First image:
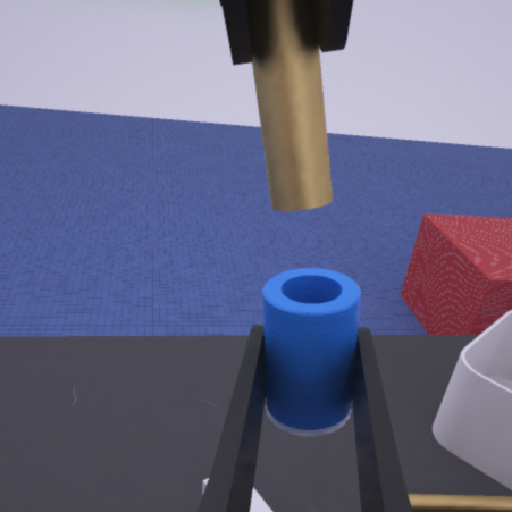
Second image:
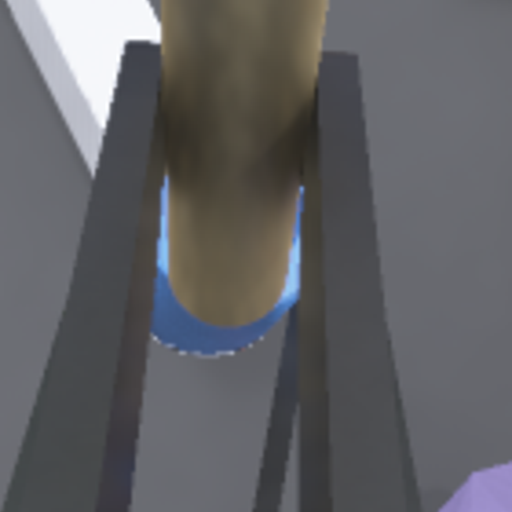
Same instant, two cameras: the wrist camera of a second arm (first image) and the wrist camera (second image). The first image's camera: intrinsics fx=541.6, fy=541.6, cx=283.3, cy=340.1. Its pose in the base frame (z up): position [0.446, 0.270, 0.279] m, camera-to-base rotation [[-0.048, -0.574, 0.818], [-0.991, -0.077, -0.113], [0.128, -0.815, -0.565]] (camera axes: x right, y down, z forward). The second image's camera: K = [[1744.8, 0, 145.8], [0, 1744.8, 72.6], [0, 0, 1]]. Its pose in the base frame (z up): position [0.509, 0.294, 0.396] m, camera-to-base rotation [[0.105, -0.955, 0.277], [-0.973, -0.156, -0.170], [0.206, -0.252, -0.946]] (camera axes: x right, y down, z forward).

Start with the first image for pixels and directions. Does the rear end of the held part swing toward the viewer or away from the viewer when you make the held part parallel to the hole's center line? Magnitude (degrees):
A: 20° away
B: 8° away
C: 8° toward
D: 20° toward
C
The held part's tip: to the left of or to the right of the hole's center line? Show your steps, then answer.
Tip at (302, 203), hole at (311, 288)
Gap along the axis ≈ 22.6 mm
Pushed straight in, it lands at (300, 315)
Its miss has a component of 10.7 px to the left
Scale that way ≈ 4.88 px/mm
Offset = 10.7 / 4.88 = 2.2 mm
So: left
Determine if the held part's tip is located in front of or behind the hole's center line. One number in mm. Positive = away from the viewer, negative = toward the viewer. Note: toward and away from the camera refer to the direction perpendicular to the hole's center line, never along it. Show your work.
The first image: tip at (302, 203), hole at (311, 288)
The second image: tip at (228, 270), hole at (241, 209)
Let g be the gap along the axis, d the offset away from the first image's camera, and s the offset to the right in the first image
s ≈ -2.2 mm
In the first image it looks 14.6 mm out along the axis: 0.88 g + 0.47 d = 14.6
In the second image it looks -5.2 mm out along the axis: 0.26 g + 0.91 d + 0.32 s = -5.2
Solving: g = 22.7 mm, d = -11.4 mm
So: -11.4
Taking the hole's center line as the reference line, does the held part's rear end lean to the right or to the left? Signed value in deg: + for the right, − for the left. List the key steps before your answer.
Tip at (302, 203)
20 mm back along its center line: (287, 76)
If it were straight, that would be at (304, 76)
The difference has a component of 16.9 px to the left
At about 6.43 px/mm, that's 16.9 / 6.43 = 2.6 mm
Its rear end leans asin(2.6 / 20) = 7° that way, so its tip points to the right
So: -7
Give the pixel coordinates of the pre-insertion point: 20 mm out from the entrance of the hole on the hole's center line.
(314, 196)
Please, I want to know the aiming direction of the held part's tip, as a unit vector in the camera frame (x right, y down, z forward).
[0.13, 0.90, 0.42]
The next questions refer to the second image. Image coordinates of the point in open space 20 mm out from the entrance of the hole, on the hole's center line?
(269, 161)
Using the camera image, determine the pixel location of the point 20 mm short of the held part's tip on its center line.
(233, 180)
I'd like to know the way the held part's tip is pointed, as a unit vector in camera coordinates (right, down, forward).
[0.02, 0.45, 0.89]
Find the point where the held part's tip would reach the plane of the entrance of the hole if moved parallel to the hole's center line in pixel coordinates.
(200, 312)
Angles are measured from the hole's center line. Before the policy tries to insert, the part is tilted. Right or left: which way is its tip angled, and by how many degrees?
Right, 6 degrees
